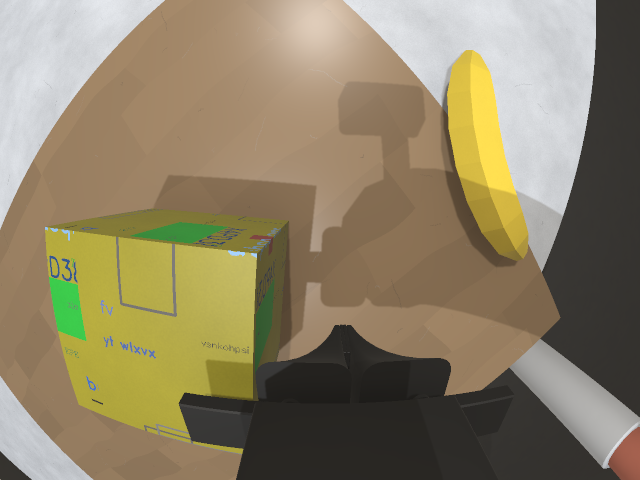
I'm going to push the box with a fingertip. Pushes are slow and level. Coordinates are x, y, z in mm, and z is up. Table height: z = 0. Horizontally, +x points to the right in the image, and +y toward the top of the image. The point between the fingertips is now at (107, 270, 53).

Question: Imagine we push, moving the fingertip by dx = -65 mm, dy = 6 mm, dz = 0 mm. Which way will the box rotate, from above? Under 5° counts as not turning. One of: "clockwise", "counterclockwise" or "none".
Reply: none

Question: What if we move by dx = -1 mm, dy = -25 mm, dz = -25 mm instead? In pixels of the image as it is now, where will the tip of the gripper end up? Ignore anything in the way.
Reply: (336, 357)

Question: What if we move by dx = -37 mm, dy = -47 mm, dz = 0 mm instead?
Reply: (265, 418)
